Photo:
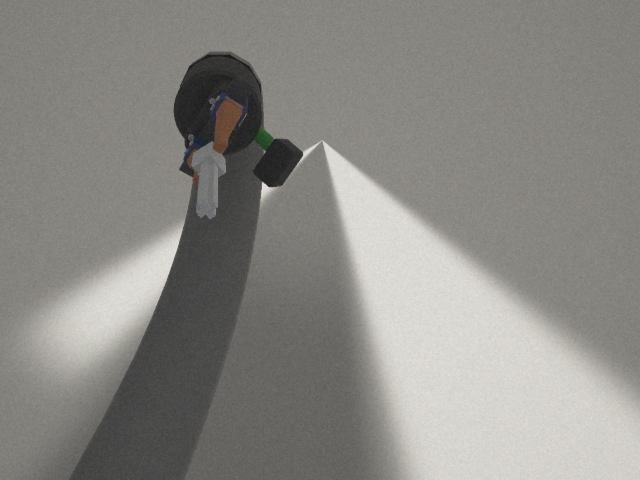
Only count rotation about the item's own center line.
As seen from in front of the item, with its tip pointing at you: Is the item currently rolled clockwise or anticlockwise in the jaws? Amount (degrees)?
Clockwise, 26 degrees

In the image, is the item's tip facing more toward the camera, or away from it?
Toward

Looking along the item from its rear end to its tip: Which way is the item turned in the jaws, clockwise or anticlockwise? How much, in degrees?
Anticlockwise, 26 degrees

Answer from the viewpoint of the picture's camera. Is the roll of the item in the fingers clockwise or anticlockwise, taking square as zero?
Clockwise

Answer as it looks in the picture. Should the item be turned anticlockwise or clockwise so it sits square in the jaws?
Anticlockwise
